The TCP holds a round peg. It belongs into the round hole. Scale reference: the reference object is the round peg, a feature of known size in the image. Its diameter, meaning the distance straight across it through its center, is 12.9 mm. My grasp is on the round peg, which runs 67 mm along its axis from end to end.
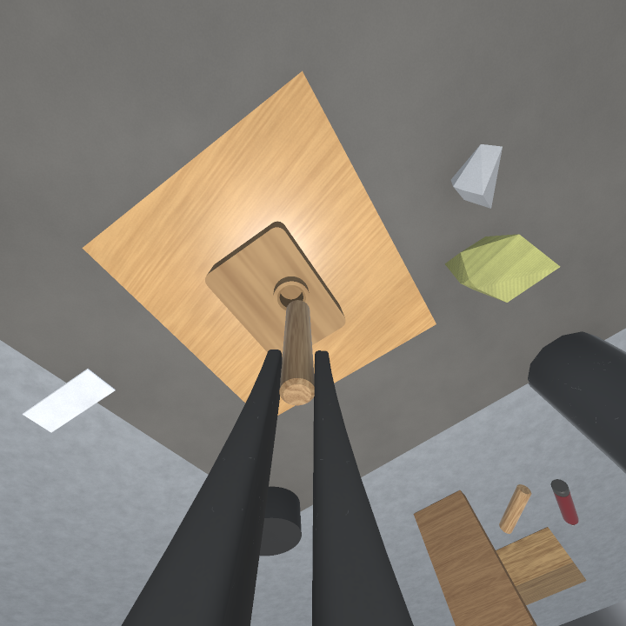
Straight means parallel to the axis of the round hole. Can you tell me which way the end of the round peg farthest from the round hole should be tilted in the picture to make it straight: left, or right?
Right
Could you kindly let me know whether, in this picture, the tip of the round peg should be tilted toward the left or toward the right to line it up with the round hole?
The tip should be tilted toward the left.
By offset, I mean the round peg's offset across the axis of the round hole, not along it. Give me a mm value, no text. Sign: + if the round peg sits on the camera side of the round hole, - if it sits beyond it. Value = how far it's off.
-6
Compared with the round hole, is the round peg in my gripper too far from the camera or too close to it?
It's too far from the camera.
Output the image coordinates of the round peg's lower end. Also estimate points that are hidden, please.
(298, 309)
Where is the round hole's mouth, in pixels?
(291, 298)
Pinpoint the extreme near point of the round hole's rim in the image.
(290, 287)
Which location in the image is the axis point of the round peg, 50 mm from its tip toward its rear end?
(297, 365)
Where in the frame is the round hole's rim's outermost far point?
(292, 309)
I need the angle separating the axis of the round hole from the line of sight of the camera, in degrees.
23°
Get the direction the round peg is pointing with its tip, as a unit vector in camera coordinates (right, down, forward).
[-0.04, -0.46, 0.89]
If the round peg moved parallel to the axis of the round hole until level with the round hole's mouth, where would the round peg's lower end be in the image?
(297, 308)
